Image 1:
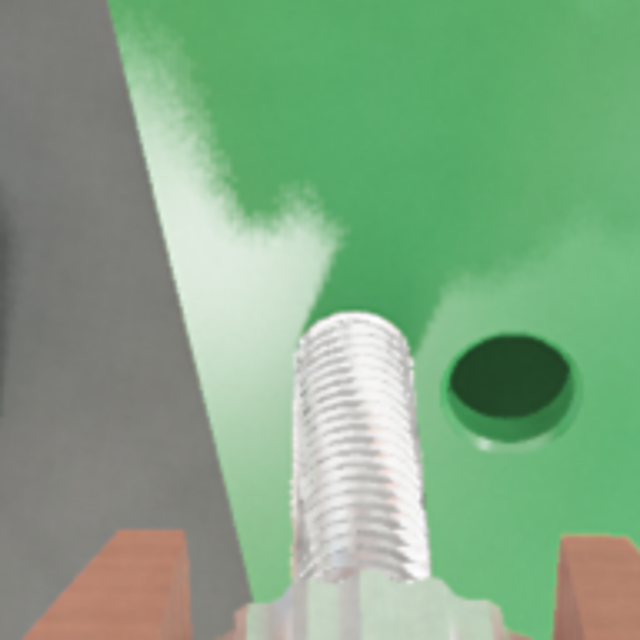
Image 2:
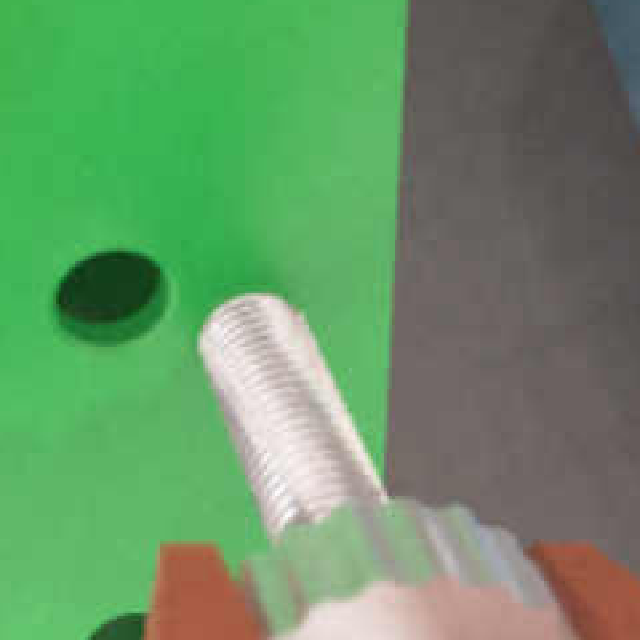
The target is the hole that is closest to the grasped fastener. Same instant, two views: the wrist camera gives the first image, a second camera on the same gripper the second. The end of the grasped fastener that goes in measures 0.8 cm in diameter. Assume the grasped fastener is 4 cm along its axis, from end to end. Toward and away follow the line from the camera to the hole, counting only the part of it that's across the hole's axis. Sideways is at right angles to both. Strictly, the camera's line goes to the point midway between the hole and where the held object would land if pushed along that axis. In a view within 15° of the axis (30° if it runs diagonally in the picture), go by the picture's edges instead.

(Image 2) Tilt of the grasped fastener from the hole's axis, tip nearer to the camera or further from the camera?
Further

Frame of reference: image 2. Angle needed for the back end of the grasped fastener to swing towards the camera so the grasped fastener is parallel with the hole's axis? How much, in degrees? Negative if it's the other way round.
-3

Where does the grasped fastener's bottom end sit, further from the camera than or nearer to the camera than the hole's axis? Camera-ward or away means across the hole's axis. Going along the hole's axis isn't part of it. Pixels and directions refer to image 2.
Further

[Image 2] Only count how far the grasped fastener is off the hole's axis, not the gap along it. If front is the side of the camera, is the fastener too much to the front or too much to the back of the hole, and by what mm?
Too much to the back, 7.1 mm.
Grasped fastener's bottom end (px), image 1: (352, 359)
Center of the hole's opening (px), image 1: (511, 393)
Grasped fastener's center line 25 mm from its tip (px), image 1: (363, 606)
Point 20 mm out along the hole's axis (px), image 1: (533, 572)
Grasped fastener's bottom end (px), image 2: (251, 336)
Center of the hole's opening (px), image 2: (113, 303)
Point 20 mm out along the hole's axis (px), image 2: (166, 467)
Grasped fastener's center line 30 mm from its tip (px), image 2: (357, 590)
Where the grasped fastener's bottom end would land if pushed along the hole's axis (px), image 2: (250, 333)
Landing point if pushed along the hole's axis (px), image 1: (352, 356)

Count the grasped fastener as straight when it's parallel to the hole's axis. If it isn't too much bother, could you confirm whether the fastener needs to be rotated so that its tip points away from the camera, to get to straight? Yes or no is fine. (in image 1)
Yes

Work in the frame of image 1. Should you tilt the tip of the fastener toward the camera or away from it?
away
